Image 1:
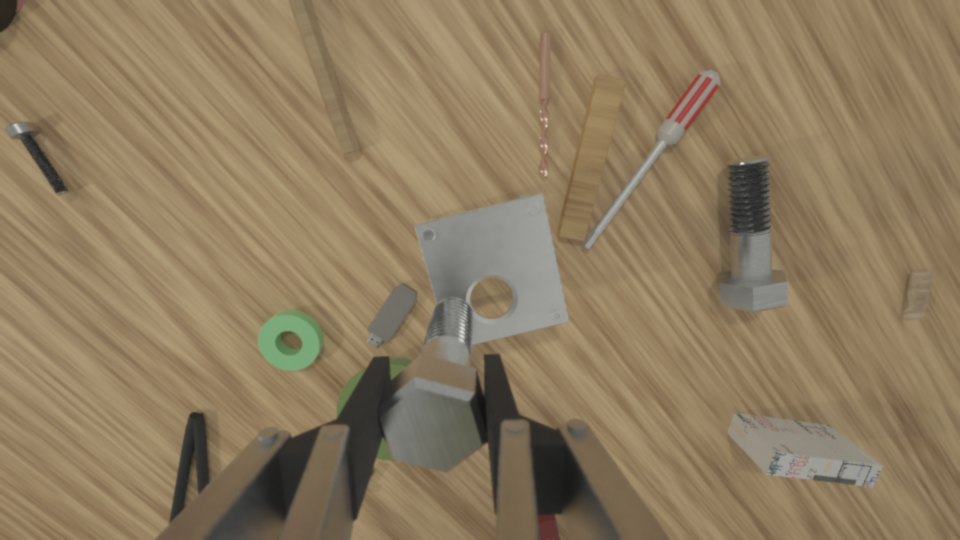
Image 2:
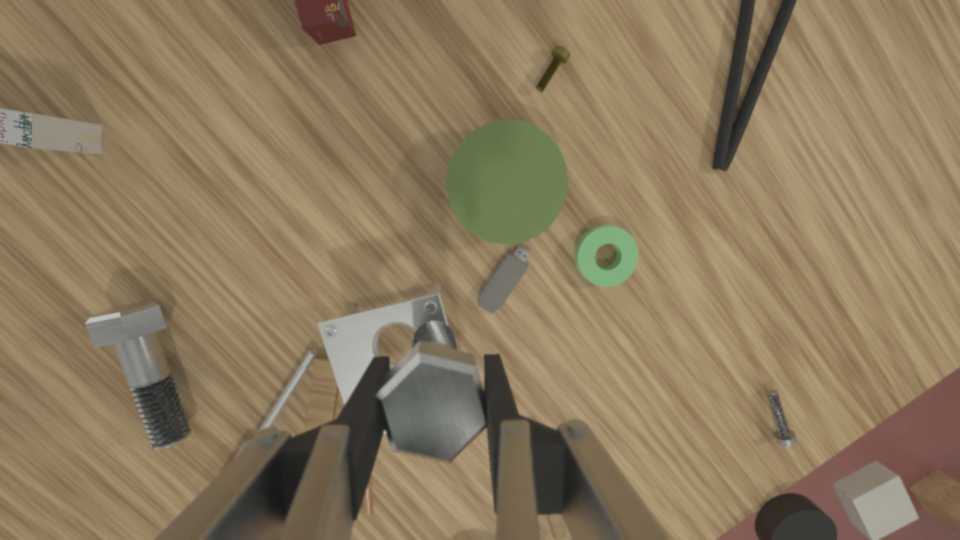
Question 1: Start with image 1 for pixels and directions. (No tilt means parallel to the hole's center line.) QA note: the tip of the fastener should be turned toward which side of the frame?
Left
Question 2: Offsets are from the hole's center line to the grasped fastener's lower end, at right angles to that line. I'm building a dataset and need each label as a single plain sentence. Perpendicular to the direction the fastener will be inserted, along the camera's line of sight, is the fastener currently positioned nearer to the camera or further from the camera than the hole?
It is positioned further from the camera.
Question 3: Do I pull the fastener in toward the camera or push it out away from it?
Pull it in toward the camera, 4.1 mm.
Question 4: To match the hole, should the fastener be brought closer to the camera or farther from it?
Closer
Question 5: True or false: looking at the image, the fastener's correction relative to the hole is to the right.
True
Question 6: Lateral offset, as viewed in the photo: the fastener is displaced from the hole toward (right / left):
Left
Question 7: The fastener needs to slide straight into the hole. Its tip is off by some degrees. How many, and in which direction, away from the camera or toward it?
4 degrees, toward the camera.
